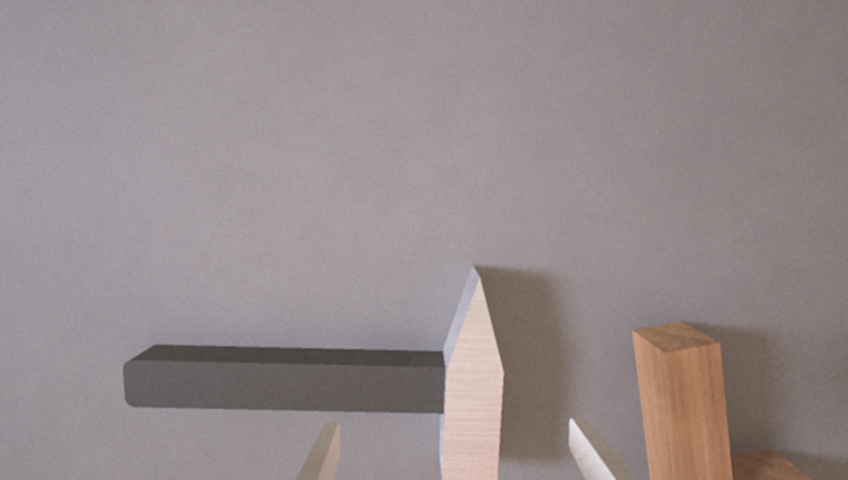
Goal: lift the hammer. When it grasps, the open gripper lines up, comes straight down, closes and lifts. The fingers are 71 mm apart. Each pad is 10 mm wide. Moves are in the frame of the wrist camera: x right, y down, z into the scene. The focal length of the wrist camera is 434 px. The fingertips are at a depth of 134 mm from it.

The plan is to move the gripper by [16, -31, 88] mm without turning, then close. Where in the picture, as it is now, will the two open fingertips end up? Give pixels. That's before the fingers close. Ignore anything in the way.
[404, 296] and [542, 294]

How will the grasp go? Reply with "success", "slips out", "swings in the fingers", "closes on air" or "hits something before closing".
swings in the fingers
